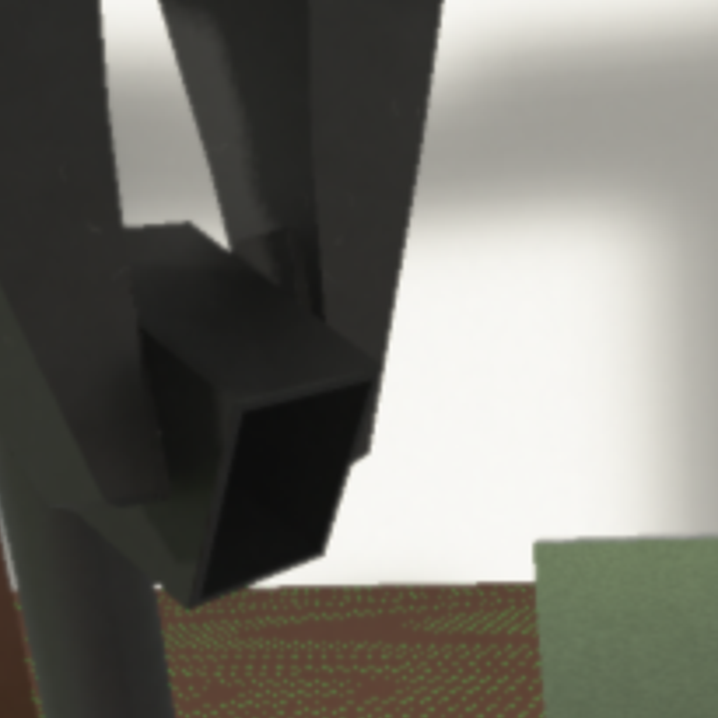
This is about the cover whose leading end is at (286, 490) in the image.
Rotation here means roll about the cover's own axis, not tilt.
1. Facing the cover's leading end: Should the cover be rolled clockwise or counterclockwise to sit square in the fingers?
Clockwise

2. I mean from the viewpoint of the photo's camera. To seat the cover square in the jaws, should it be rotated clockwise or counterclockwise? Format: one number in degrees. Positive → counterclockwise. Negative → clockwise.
-7
